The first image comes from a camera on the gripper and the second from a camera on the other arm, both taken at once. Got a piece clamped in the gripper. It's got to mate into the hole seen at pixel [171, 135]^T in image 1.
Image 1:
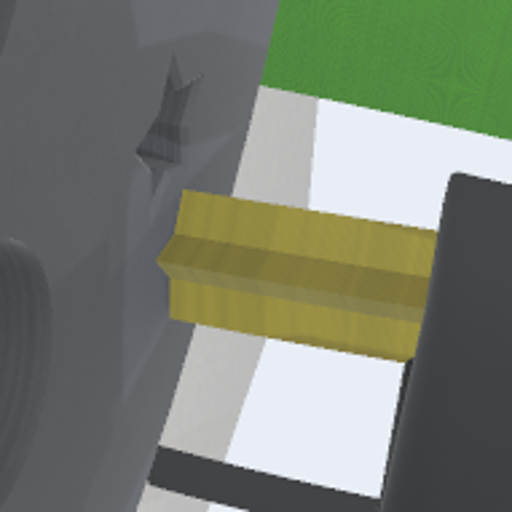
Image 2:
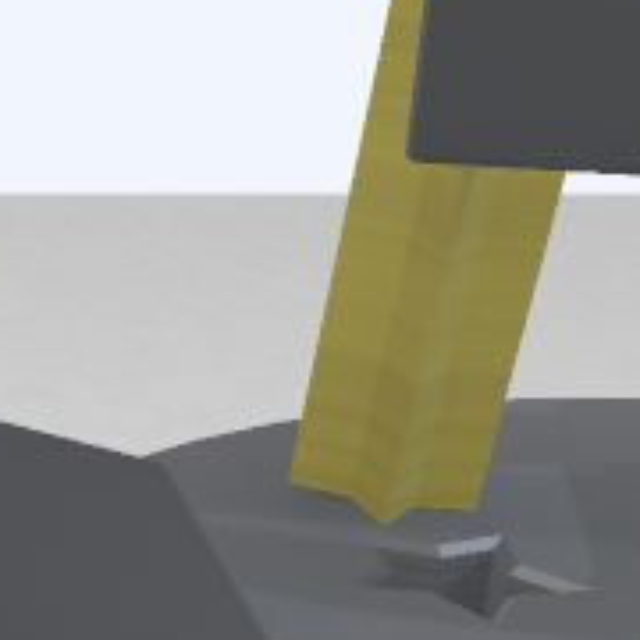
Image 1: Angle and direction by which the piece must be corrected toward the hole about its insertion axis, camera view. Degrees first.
11° counterclockwise
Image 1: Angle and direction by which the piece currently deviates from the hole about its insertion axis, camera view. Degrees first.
11° clockwise
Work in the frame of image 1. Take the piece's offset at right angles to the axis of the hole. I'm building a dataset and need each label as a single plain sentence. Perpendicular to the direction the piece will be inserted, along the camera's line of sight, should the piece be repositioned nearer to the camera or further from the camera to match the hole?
It should be repositioned nearer to the camera.
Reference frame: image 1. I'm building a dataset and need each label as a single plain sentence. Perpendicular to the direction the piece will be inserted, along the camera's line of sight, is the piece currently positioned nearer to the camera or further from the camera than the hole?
It is positioned further from the camera.
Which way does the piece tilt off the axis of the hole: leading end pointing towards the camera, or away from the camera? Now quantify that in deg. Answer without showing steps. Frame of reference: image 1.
Away, 6 deg
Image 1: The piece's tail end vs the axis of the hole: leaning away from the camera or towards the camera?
Towards
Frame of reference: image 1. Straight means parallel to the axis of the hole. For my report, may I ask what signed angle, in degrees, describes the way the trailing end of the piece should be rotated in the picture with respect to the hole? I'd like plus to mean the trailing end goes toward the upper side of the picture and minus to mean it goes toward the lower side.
-3°
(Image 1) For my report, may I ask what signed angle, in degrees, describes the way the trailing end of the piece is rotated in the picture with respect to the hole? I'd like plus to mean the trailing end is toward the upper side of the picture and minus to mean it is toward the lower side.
+3°
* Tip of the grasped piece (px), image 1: (184, 252)
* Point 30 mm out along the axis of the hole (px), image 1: (416, 188)
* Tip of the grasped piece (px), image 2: (380, 483)
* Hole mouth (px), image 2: (458, 571)
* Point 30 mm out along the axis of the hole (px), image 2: (518, 217)
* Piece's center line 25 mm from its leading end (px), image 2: (442, 222)
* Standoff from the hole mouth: 1 mm
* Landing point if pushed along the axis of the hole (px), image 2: (379, 493)
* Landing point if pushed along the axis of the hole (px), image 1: (177, 250)
